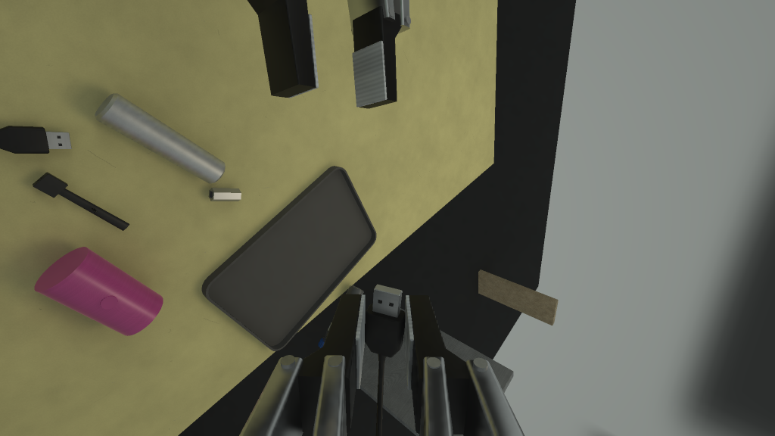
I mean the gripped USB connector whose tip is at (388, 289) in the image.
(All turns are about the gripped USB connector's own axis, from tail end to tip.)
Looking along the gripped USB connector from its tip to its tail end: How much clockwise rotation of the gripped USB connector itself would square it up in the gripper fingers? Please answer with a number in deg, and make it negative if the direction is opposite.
-18
